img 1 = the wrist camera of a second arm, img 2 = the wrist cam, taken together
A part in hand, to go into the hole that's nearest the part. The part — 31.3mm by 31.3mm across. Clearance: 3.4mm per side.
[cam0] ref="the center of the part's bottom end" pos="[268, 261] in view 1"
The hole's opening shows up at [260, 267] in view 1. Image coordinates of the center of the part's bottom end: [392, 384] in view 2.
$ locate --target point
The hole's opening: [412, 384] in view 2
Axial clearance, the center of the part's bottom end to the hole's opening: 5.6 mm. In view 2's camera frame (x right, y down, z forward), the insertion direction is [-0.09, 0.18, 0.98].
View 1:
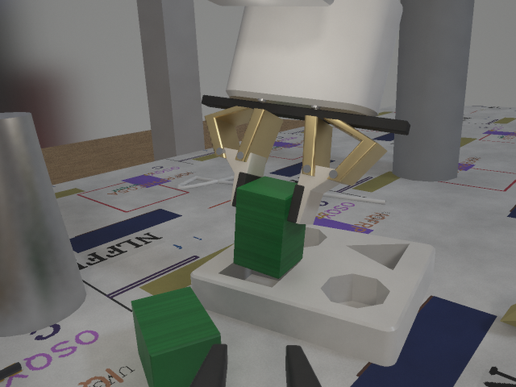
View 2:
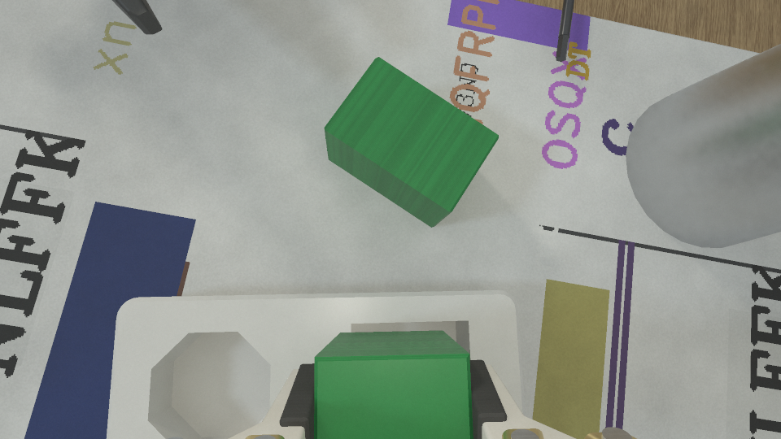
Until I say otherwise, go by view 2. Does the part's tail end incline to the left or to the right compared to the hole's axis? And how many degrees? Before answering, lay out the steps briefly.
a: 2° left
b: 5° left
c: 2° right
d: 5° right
Tip at [392, 384]
30 mm back along its center line: [393, 411]
If it were straight, that would be at [405, 407]
The difference has a component of 11.8 px to the left
At about 4.21 px/mm, that's 11.8 / 4.21 = 2.8 mm
Its tail end leans asin(2.8 / 30) = 5° that way, so its tip points to the right
So: b

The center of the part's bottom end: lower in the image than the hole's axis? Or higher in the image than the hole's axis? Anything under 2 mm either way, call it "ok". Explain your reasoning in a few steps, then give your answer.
Tip at [392, 384], hole at [412, 384]
Gap along the axis ≈ 5.6 mm
Pushed straight in, it lands at [390, 381]
Its miss has a component of 3.4 px toward the top of the picture
Scale that way ≈ 3.34 px/mm
Offset = 3.4 / 3.34 = 1.0 mm
So: ok

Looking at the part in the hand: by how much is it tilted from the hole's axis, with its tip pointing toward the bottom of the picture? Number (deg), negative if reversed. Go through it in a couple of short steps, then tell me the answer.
Tip at [392, 384]
30 mm back along its center line: [393, 411]
If it were straight, that would be at [405, 407]
The difference has a component of 4.5 px toward the bottom of the picture
At about 4.48 px/mm, that's 4.5 / 4.48 = 1.0 mm
Its tail end leans asin(1.0 / 30) = 2° that way, so its tip points toward the top of the picture
So: -2
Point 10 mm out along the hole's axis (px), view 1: [259, 252]
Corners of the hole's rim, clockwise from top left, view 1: [218, 273], [250, 249], [301, 260], [272, 287]
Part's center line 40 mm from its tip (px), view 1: [273, 200]
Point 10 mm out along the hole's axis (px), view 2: [417, 390]
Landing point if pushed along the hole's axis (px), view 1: [268, 270]

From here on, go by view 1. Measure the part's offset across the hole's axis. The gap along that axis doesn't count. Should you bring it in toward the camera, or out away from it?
Out away from it
